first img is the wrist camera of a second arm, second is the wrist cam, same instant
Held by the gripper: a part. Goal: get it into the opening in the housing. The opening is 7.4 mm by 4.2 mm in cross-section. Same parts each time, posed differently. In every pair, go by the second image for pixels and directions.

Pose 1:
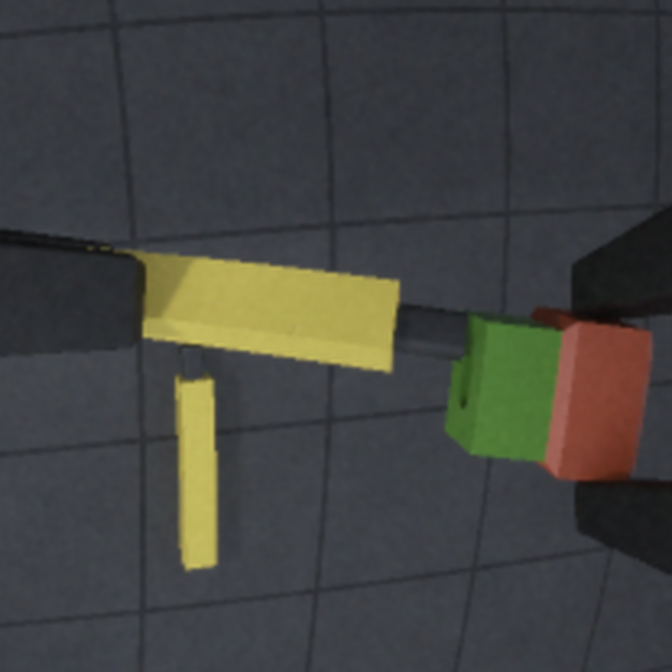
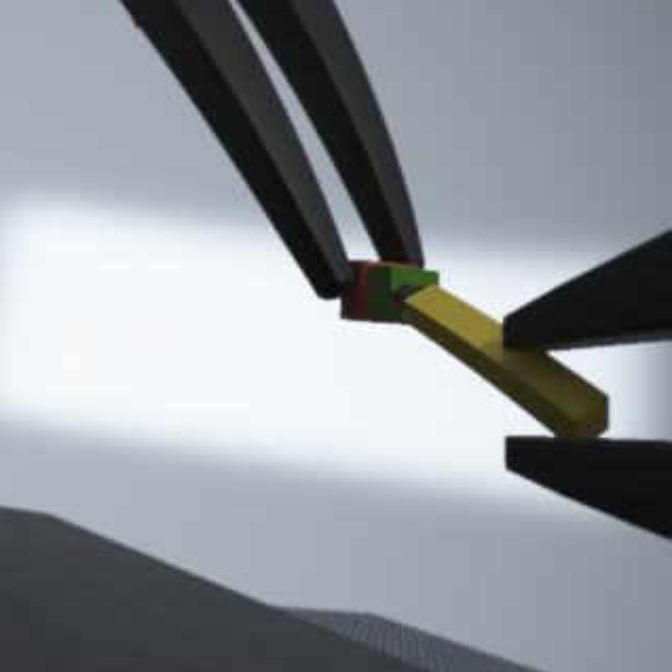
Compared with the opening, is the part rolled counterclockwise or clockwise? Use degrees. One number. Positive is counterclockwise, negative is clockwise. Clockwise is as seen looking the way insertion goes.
+30
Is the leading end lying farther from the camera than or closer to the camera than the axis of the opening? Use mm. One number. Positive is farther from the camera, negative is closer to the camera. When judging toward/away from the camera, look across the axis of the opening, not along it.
-5.3
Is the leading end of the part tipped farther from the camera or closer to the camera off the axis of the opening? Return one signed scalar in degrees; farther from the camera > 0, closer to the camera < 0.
+1
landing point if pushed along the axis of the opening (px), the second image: (399, 291)

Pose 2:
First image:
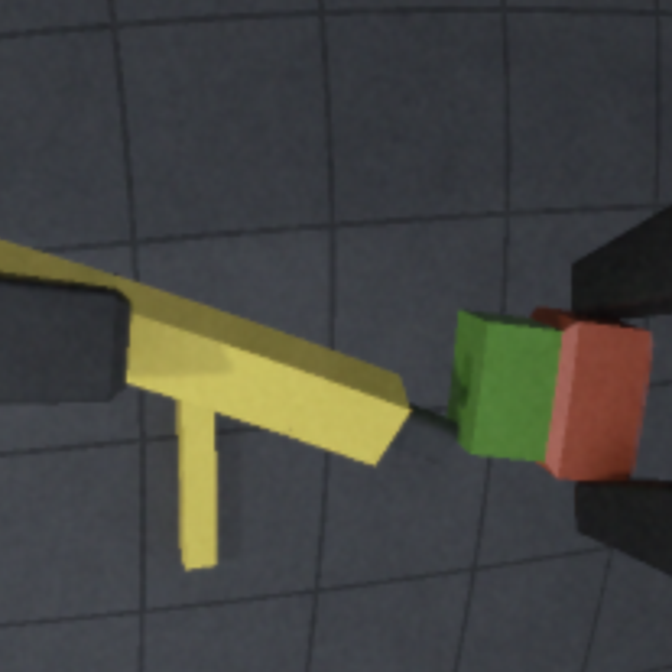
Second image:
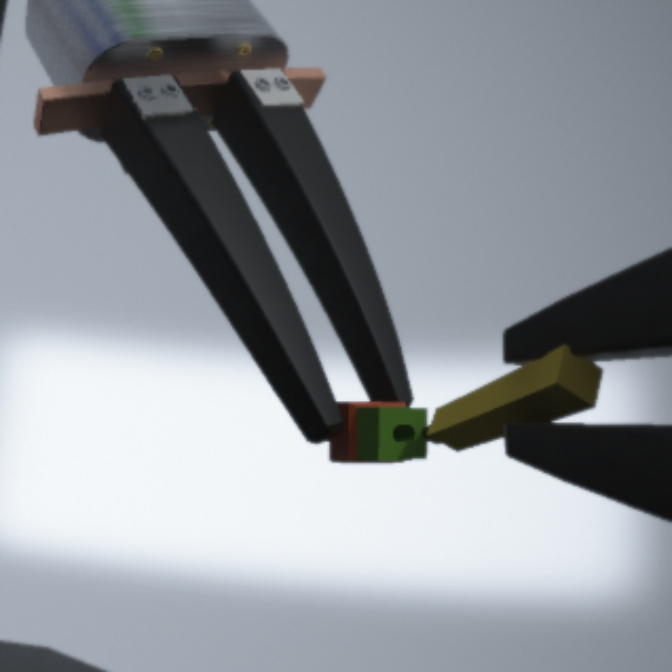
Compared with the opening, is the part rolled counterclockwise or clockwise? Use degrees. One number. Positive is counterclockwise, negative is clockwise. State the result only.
-26
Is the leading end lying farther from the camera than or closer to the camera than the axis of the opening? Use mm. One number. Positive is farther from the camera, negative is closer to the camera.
+8.3
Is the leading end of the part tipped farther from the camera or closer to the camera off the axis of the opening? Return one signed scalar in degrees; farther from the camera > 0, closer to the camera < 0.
+15
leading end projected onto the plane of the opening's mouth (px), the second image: (428, 435)

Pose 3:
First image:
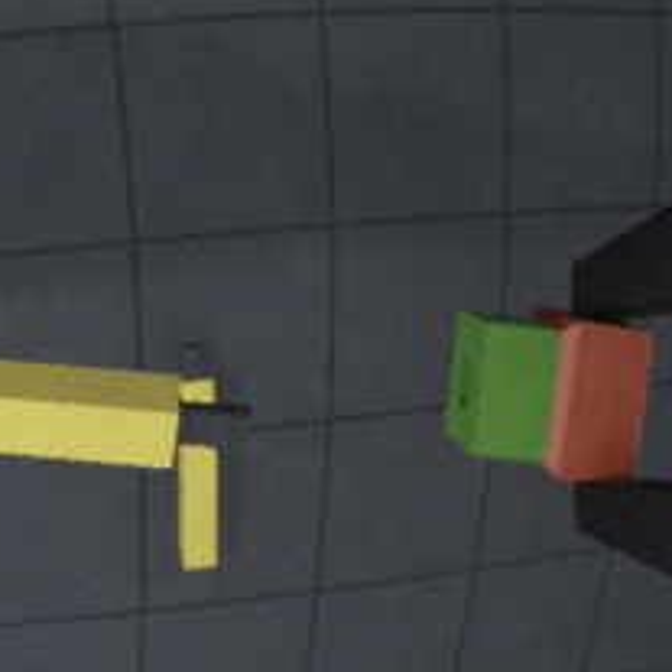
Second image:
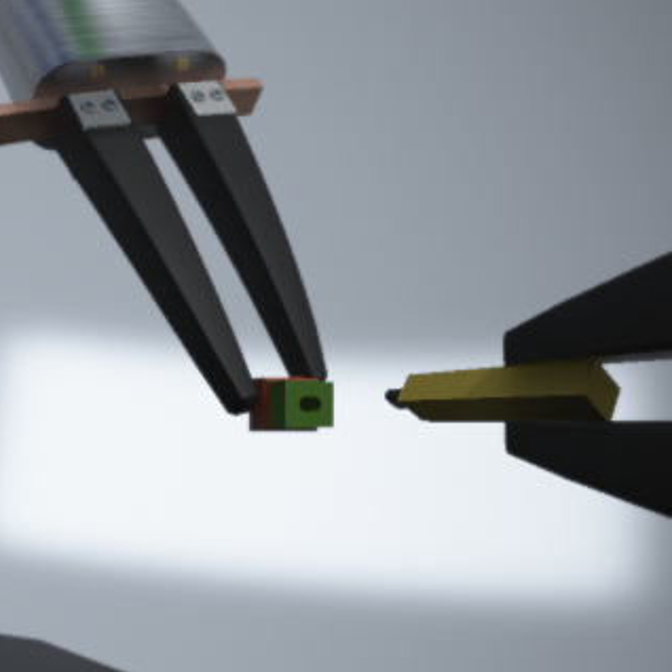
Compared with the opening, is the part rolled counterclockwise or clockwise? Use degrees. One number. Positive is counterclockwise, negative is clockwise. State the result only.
-31
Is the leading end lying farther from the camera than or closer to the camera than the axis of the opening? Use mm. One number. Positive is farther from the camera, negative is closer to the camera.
+8.8
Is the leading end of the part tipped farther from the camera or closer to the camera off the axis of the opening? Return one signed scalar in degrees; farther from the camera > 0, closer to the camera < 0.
0
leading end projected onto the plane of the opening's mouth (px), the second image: (336, 401)

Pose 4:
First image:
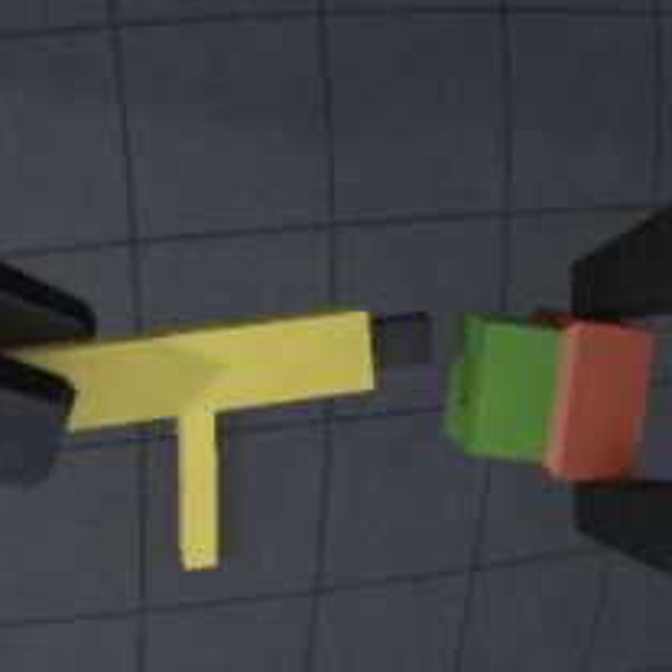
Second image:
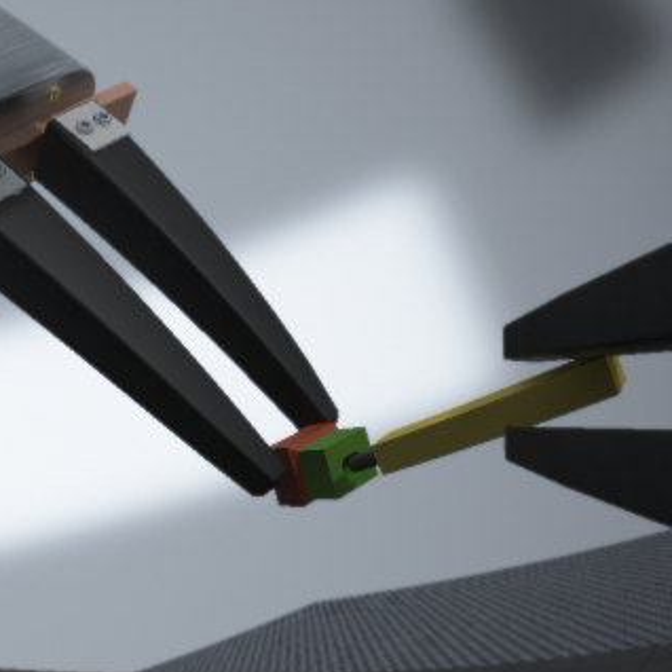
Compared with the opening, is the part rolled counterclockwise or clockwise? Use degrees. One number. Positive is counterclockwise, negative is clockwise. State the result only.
+1
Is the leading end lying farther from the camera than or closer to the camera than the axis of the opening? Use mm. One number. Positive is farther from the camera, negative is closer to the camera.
-5.1
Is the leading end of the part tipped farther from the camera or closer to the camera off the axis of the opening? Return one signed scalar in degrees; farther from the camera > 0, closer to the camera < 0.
-7
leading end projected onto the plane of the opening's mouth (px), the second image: (337, 464)
